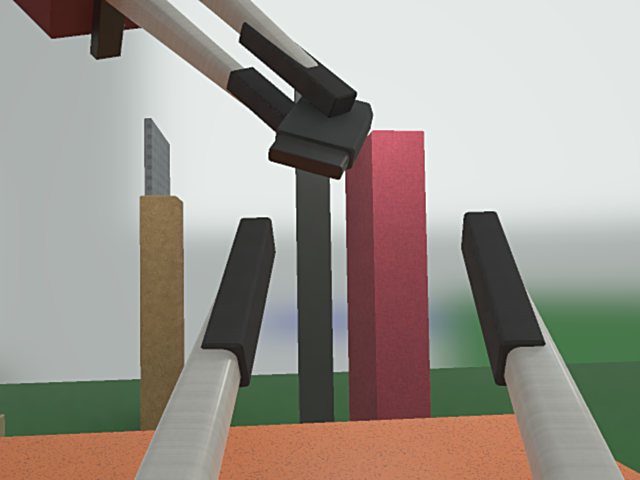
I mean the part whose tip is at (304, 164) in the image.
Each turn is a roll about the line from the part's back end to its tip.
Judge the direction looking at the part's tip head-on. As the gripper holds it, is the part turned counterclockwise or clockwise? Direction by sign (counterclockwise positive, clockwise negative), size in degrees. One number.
+12

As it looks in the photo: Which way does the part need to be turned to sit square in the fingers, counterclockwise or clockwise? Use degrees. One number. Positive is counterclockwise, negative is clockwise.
-12
